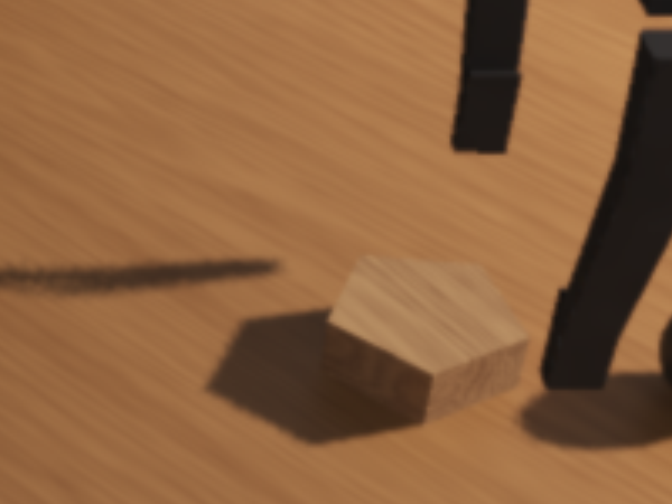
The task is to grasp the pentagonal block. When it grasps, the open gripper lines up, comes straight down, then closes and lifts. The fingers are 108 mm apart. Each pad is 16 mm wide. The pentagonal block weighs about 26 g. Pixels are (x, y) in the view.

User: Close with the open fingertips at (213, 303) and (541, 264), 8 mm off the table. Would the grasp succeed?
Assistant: No
